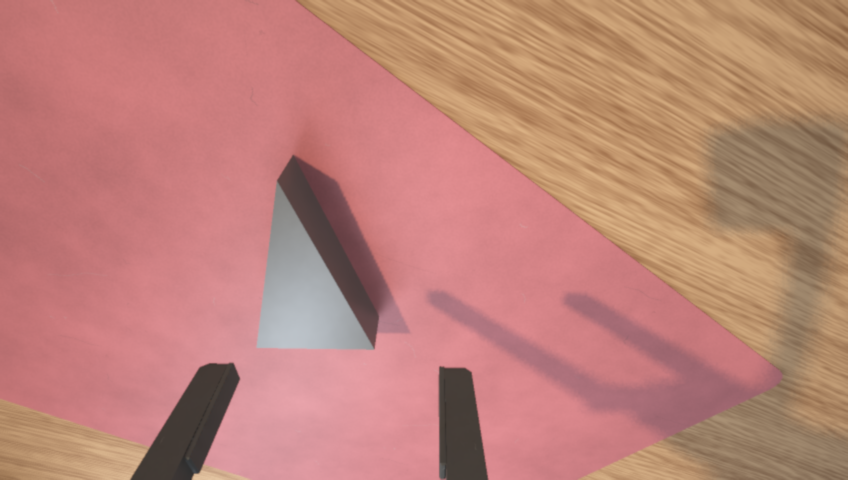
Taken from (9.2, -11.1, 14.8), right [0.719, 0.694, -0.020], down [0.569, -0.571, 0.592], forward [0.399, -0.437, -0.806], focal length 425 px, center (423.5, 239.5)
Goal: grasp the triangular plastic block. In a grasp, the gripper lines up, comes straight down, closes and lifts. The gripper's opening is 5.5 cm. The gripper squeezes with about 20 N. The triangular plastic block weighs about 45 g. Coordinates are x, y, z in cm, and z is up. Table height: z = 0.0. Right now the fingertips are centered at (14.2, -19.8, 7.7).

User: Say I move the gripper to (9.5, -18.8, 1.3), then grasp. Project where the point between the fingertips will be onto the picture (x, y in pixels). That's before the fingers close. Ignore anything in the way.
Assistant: (281, 138)

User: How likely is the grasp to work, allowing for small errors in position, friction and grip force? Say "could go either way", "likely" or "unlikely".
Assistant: unlikely

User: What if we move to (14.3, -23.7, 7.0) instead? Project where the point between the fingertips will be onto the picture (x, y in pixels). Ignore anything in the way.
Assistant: (272, 407)

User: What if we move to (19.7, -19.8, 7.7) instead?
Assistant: (473, 447)

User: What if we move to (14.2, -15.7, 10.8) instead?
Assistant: (449, 420)

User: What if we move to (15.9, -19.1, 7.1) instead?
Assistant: (402, 371)
